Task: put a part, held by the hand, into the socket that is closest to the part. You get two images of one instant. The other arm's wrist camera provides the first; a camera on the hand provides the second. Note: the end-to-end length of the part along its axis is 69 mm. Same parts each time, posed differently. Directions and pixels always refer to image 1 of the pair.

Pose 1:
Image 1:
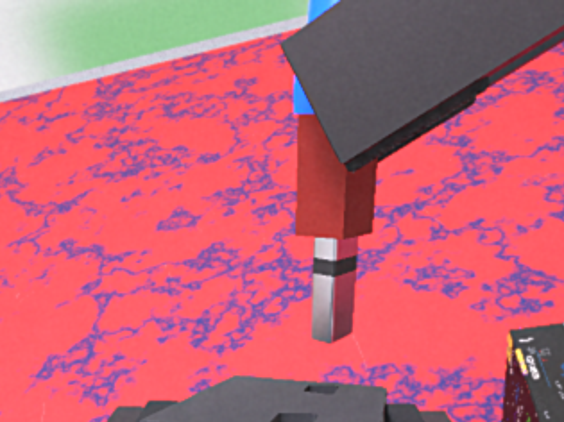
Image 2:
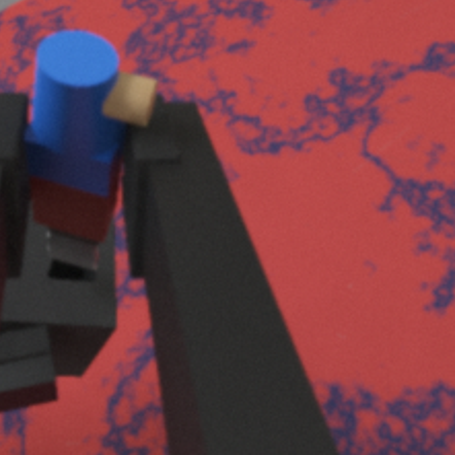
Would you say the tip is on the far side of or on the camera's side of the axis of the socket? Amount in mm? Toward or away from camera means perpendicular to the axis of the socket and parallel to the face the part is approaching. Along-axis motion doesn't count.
2 mm to the camera's side
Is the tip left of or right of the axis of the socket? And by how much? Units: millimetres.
1 mm right
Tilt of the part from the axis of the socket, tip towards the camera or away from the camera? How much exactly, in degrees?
10.4 degrees away

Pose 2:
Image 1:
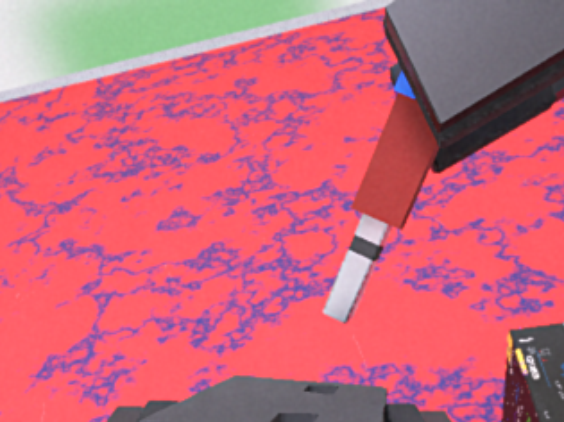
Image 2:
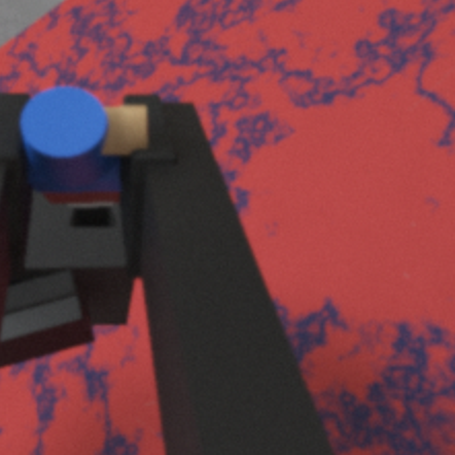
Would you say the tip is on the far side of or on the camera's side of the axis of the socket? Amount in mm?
1 mm to the camera's side
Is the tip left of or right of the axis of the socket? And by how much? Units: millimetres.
2 mm right
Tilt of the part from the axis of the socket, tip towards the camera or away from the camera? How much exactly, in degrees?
7.6 degrees away

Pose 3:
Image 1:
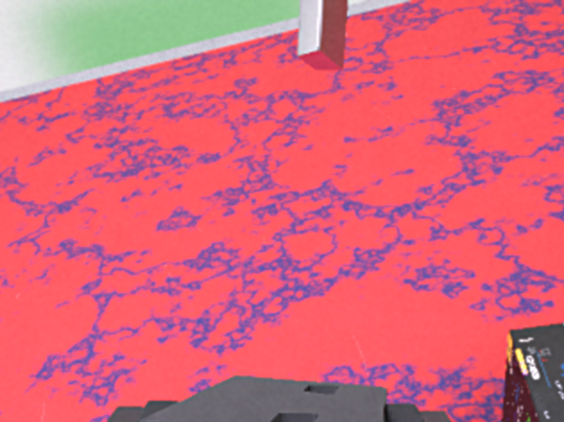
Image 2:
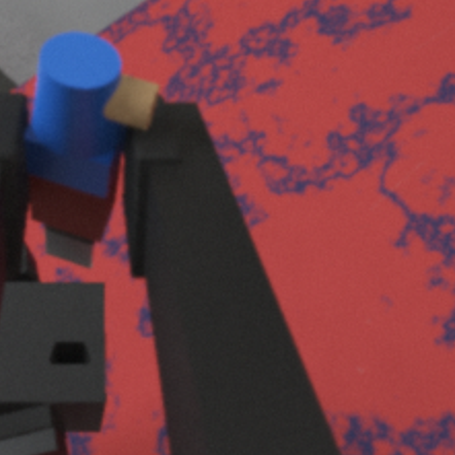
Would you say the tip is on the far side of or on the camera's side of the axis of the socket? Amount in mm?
1 mm to the far side
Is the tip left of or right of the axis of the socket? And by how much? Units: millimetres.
4 mm left
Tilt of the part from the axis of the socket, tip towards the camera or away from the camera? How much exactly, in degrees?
0.5 degrees towards

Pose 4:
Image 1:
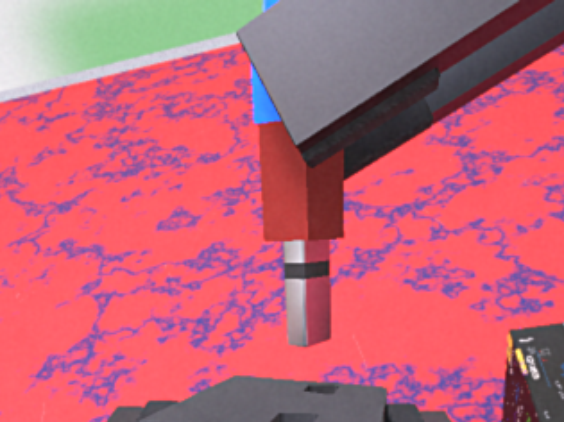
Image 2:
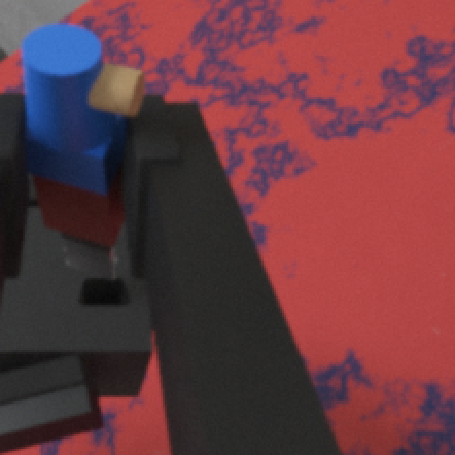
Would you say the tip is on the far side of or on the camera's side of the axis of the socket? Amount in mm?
2 mm to the camera's side
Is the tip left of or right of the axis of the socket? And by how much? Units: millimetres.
3 mm left
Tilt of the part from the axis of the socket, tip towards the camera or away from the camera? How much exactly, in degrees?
4.9 degrees away

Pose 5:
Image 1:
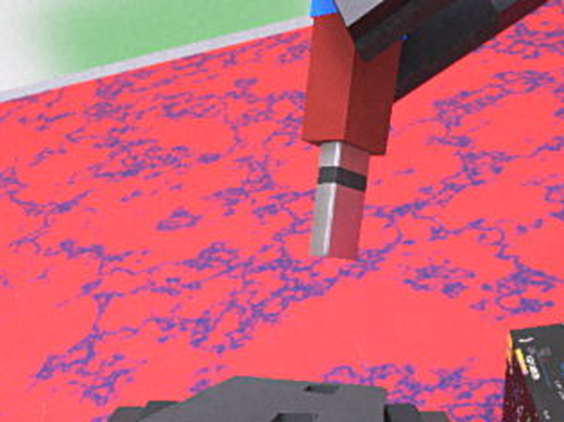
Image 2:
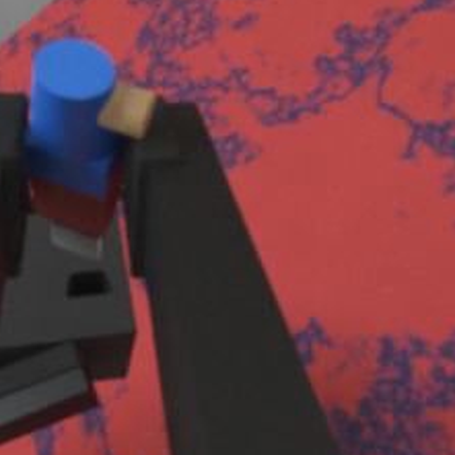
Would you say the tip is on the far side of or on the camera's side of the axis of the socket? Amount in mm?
3 mm to the camera's side
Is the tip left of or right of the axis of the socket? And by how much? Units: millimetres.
0 mm
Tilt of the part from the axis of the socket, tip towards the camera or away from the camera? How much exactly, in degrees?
2.1 degrees away
